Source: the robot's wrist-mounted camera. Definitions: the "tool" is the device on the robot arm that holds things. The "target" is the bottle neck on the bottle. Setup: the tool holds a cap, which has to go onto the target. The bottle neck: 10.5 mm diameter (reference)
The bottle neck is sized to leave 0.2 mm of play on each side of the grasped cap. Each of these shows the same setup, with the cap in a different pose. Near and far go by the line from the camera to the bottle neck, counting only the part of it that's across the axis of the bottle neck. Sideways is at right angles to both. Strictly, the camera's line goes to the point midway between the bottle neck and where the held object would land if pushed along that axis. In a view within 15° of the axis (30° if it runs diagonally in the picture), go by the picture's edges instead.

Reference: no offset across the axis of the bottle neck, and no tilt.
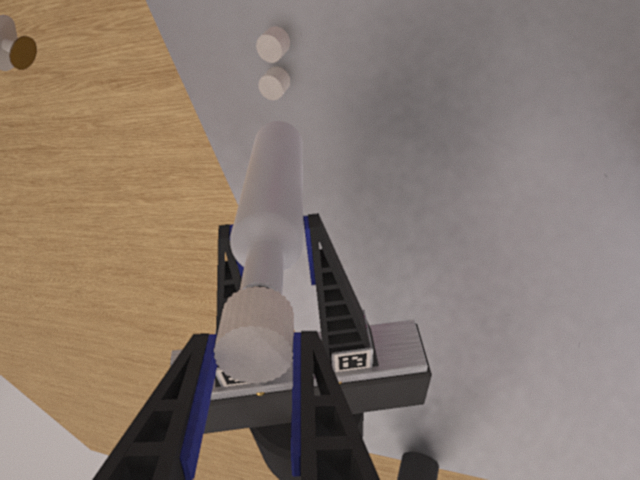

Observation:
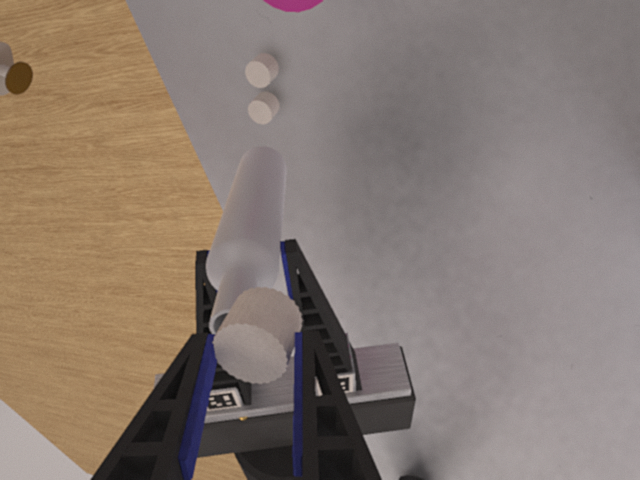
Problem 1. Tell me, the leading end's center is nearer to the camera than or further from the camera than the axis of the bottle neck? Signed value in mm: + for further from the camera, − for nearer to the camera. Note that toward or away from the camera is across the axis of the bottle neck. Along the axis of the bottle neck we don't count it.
-7.6
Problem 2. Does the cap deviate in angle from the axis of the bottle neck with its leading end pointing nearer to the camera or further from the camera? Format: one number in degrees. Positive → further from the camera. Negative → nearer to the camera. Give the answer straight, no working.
-2.9
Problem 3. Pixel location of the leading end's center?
(267, 316)

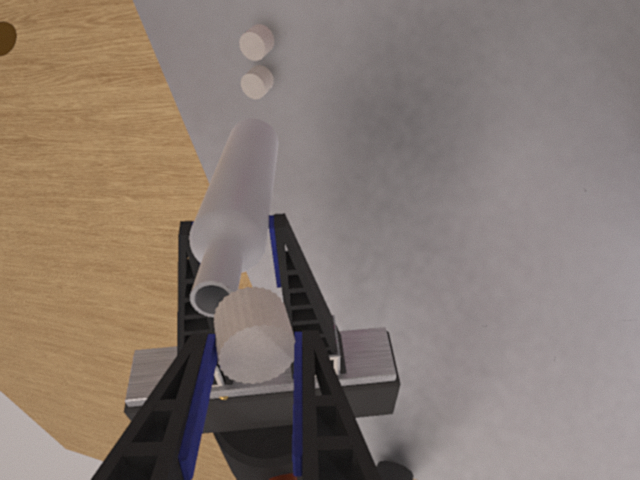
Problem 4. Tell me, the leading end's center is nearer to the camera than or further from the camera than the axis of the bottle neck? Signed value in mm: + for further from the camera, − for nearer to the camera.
1.1
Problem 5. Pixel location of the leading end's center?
(250, 315)

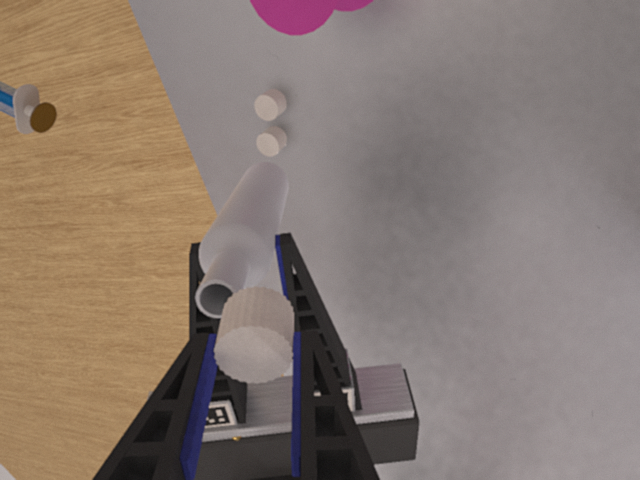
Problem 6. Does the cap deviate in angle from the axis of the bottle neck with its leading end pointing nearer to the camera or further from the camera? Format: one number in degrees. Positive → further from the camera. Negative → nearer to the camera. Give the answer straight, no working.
-8.9
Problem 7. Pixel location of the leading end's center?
(258, 314)

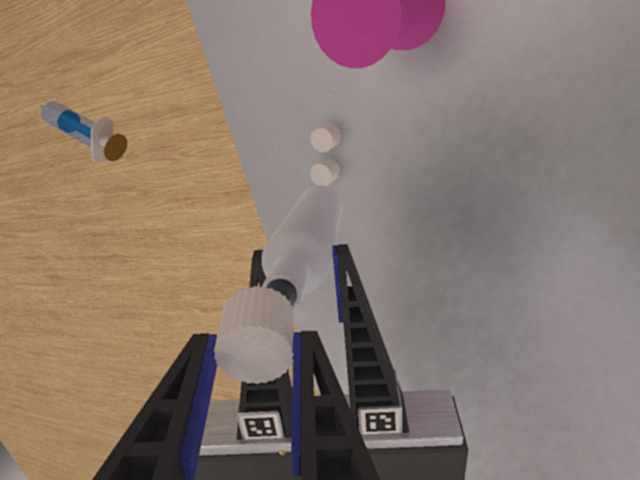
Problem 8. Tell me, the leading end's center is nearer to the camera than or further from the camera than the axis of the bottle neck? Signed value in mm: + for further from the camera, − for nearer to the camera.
2.0
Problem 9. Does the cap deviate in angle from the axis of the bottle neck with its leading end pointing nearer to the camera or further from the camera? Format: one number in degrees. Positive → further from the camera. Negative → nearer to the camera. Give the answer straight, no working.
-11.0
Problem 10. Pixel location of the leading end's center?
(258, 314)

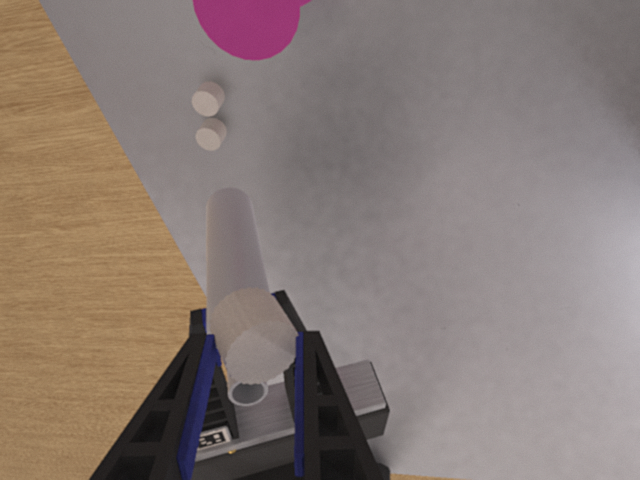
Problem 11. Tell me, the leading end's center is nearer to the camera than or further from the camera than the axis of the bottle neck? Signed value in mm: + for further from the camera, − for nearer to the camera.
-27.1
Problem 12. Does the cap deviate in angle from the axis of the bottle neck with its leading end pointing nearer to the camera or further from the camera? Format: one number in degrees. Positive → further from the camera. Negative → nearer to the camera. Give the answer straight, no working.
1.0
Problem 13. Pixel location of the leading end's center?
(244, 317)

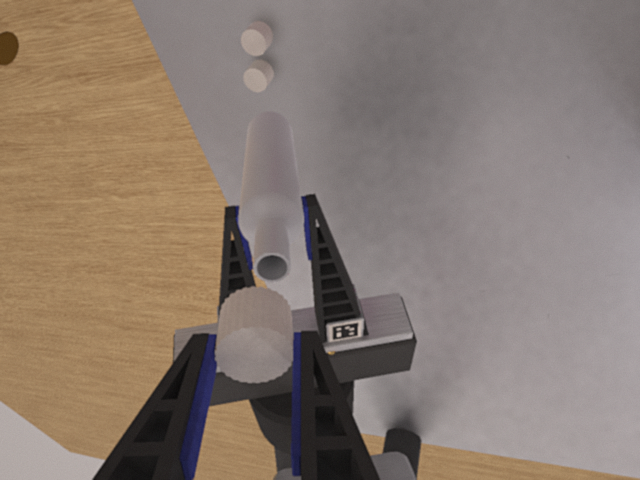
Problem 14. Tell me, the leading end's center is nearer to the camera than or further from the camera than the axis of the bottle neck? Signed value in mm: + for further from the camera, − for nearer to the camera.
-2.9
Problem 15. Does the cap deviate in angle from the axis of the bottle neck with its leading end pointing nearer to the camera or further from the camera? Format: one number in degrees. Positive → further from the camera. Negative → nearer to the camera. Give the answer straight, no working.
-0.1
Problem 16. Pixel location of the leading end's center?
(256, 314)

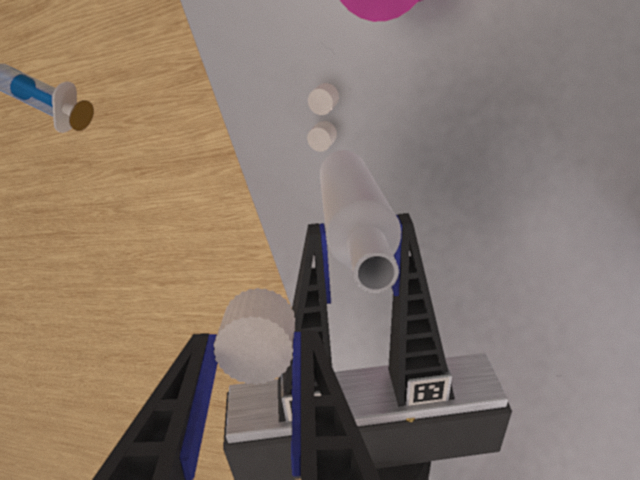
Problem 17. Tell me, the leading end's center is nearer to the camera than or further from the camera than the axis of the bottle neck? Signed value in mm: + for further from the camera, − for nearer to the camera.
9.9
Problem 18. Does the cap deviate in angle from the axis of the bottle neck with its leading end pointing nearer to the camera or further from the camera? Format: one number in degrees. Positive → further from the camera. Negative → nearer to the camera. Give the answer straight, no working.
0.0
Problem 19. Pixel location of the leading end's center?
(259, 319)
